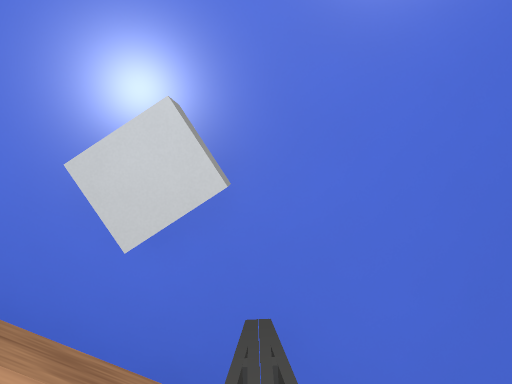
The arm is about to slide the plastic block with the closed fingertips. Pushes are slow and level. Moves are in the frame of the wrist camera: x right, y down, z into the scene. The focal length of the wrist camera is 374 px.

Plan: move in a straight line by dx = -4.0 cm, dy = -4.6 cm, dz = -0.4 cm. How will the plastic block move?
It slides, and turns clockwise by about 30° (seen from above).

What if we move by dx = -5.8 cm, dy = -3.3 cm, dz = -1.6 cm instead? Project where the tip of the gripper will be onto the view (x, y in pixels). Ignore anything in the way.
(66, 238)
